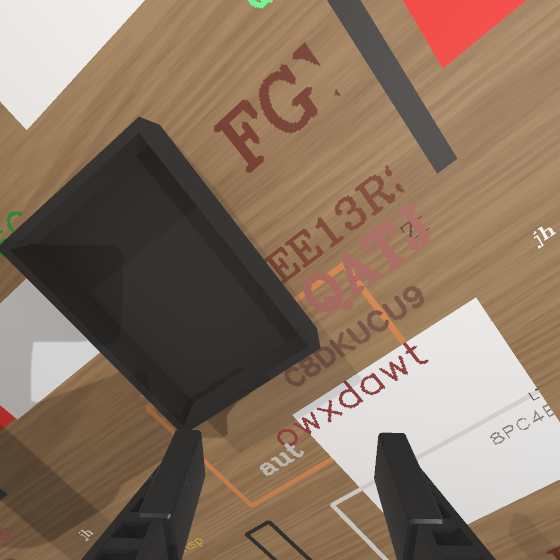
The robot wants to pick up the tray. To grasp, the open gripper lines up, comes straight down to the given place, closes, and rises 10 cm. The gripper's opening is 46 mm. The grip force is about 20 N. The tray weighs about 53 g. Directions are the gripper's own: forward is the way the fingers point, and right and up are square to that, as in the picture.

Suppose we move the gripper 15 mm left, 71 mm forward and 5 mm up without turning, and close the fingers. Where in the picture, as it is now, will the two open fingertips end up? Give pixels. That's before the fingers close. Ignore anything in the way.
(207, 323) and (305, 324)

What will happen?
A finger hits the tray on the way in.

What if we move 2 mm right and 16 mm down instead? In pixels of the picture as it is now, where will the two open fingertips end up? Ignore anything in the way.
(213, 498) and (376, 501)

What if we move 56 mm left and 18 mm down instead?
(16, 500) and (172, 503)

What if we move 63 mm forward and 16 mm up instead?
(236, 308) and (342, 308)

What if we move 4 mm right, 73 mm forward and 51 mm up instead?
(245, 226) and (351, 226)
